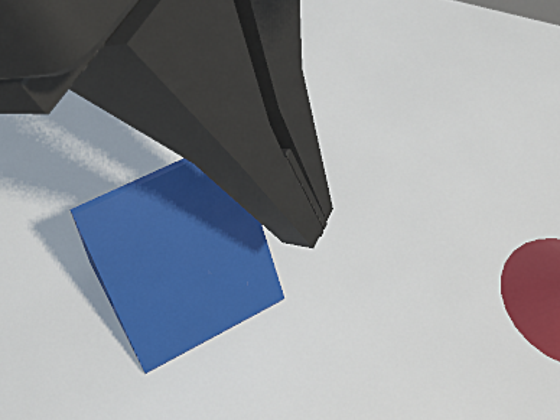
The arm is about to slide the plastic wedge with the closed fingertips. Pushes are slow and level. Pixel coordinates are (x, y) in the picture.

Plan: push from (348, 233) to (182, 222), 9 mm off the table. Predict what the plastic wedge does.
It slides, and turns counterclockwise by about 45° (seen from above).
